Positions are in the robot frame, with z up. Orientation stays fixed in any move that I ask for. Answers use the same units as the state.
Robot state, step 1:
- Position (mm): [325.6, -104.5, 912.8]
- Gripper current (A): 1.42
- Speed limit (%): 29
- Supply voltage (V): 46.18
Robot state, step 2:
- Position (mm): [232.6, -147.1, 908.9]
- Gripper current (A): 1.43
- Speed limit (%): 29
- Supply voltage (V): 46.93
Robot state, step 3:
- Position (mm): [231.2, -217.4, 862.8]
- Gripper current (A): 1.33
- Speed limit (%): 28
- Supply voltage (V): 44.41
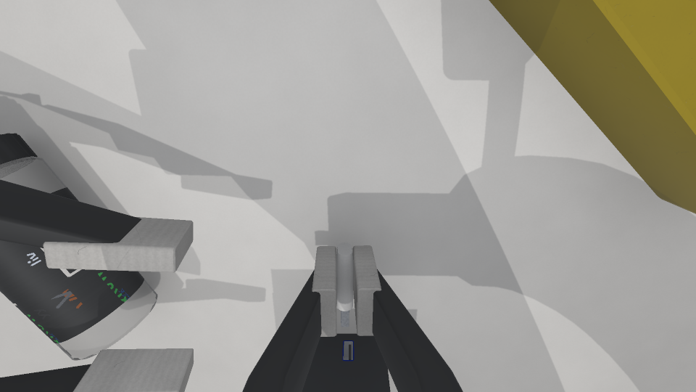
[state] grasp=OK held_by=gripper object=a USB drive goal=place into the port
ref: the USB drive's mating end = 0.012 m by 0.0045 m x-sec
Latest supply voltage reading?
44.41 V
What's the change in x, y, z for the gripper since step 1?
[-94.4, -112.9, -50.0]
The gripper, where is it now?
[231.2, -217.4, 862.8]
